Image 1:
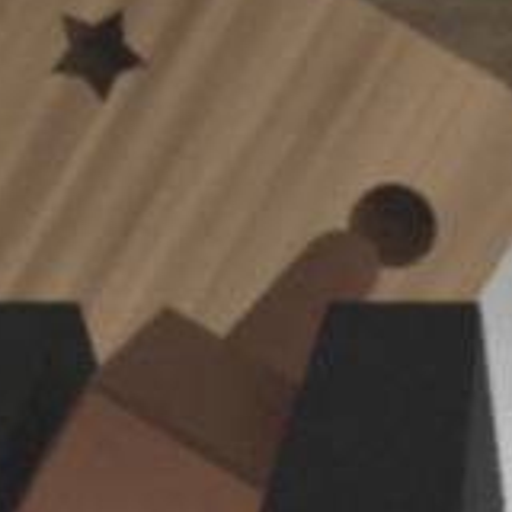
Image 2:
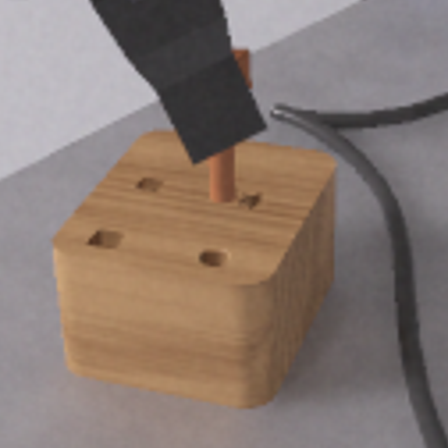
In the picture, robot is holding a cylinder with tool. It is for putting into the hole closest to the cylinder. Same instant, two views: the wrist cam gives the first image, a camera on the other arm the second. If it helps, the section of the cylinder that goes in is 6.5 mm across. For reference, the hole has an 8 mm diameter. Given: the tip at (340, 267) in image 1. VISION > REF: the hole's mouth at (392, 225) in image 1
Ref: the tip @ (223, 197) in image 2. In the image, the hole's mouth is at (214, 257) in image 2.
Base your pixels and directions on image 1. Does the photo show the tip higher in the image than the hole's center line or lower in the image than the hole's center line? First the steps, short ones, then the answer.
Tip at (340, 267), hole at (392, 225)
Gap along the axis ≈ 17.4 mm
Pushed straight in, it lands at (391, 197)
Its miss has a component of 28.3 px up in the image
Scale that way ≈ 10.54 px/mm
Offset = 28.3 / 10.54 = 2.7 mm
Answer: Higher
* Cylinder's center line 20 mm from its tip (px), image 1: (249, 377)
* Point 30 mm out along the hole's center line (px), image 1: (296, 367)
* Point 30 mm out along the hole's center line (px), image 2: (211, 154)
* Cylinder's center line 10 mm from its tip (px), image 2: (221, 161)
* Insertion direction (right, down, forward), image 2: [-0.06, 0.86, 0.51]
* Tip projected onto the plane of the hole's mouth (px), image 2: (224, 256)
